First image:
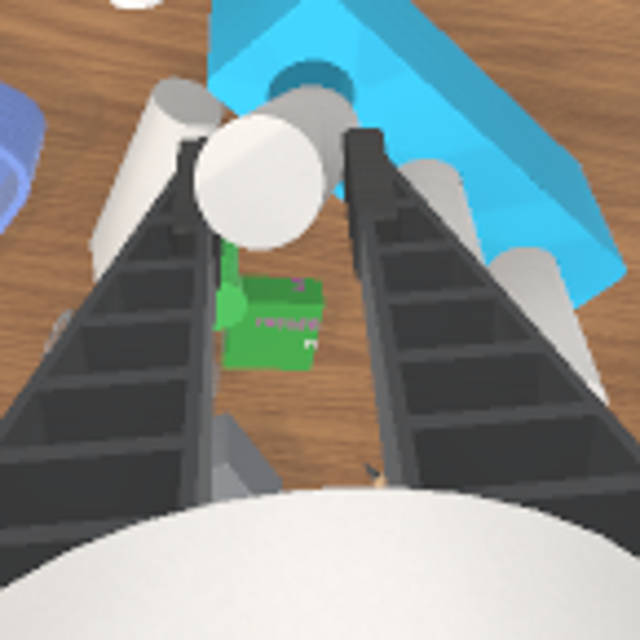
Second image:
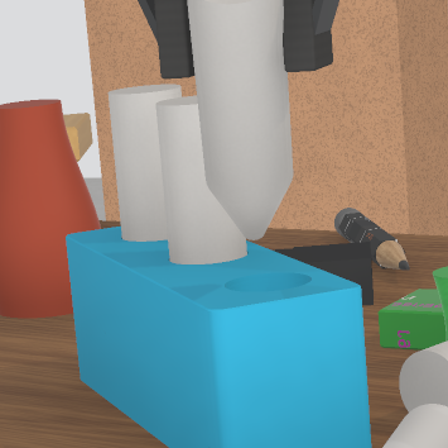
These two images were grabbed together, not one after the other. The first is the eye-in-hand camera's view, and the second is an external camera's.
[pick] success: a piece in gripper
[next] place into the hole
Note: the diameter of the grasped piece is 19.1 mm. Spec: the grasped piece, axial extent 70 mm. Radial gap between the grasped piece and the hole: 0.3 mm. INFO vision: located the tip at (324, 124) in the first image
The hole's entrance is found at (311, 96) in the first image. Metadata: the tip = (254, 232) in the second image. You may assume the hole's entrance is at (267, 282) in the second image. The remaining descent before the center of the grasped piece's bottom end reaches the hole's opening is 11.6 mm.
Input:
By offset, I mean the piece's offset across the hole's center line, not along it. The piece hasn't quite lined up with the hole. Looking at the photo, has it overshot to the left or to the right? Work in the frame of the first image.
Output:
It has overshot to the right.
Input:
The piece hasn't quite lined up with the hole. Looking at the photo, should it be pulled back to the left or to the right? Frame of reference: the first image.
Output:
It should be pulled back to the left.
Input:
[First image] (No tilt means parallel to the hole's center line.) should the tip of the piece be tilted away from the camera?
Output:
no
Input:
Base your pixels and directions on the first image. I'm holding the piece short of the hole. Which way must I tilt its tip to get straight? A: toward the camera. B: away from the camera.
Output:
A
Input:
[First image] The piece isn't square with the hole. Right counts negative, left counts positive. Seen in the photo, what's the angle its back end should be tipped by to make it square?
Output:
-9°
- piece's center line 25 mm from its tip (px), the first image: (306, 140)
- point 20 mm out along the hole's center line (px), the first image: (317, 154)
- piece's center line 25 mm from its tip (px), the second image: (247, 147)
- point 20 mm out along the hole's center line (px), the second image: (261, 194)
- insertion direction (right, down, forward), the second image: [0.09, 0.97, 0.24]
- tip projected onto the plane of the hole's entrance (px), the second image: (257, 283)
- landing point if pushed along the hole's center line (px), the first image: (320, 92)
